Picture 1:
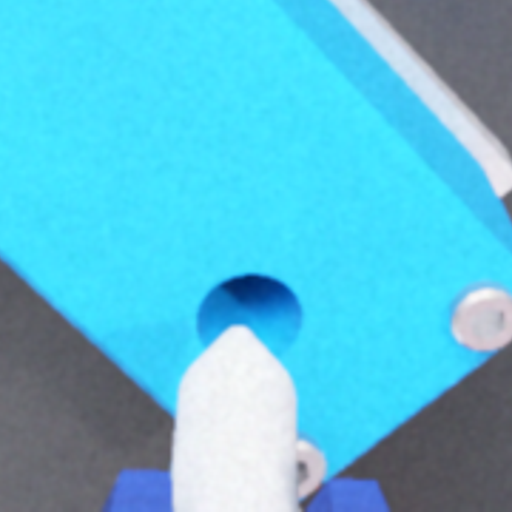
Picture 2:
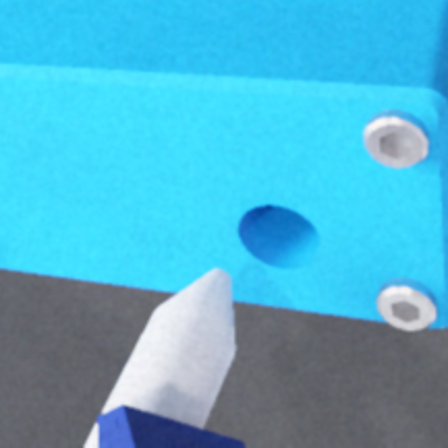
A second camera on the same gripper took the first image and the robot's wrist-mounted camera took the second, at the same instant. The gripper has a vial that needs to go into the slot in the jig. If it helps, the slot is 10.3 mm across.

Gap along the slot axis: 9 mm
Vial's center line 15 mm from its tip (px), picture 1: [235, 450]
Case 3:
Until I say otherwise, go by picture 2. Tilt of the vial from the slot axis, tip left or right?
Right
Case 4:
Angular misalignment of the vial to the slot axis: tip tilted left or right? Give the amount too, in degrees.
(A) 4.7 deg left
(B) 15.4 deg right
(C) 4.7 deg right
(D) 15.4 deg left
C
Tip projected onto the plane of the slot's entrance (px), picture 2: [240, 223]
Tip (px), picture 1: [238, 338]
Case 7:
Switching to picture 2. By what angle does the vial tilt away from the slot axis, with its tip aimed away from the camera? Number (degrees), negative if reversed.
-4.3
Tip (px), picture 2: [221, 276]
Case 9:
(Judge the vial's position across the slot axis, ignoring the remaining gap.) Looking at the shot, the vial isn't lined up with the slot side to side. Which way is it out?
Left
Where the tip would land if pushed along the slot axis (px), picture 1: [230, 279]
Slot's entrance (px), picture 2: [278, 237]
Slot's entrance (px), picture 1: [249, 320]
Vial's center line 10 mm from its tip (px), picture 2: [188, 345]
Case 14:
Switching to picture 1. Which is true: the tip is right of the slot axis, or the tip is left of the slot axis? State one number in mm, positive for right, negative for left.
-1
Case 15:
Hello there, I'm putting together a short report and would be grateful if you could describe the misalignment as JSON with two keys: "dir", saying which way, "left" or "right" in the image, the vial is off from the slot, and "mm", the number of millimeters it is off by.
{"dir": "left", "mm": 1}
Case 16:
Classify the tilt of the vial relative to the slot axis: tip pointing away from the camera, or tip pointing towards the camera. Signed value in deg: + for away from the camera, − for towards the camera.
3.5
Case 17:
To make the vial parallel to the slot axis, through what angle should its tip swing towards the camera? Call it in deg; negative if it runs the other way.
3.5
